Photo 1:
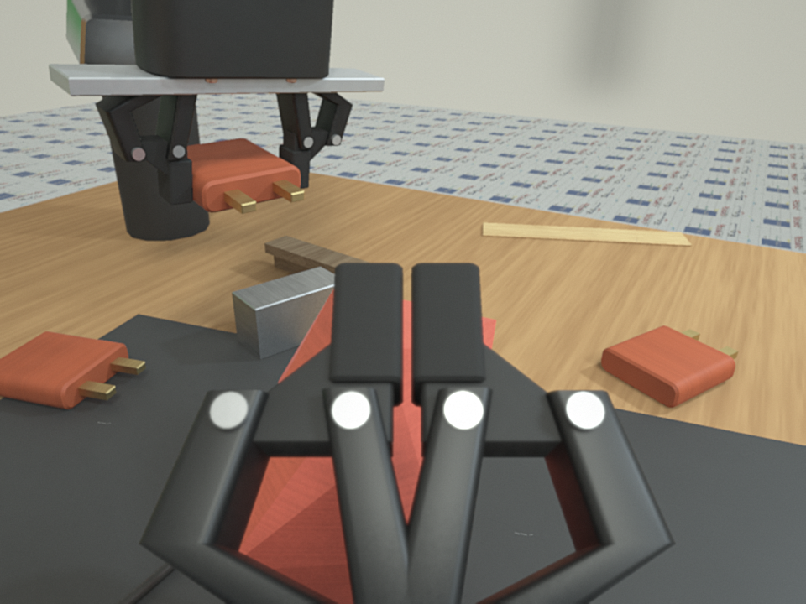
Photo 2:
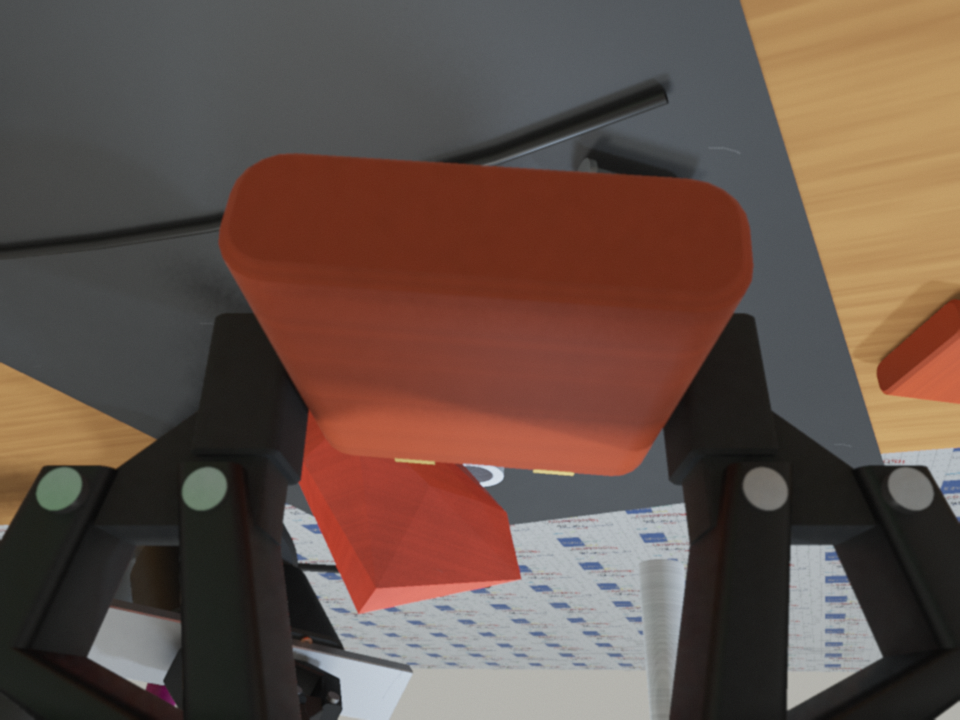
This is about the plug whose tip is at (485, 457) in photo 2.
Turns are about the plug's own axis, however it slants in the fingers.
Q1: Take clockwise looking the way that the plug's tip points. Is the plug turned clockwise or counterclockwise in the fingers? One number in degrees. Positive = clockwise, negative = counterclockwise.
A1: +5
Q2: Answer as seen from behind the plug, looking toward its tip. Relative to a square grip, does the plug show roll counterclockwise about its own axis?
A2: no
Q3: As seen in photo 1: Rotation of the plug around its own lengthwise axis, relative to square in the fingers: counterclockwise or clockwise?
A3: counterclockwise
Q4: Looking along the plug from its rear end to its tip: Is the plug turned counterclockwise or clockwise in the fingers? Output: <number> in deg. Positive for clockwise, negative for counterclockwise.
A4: +5
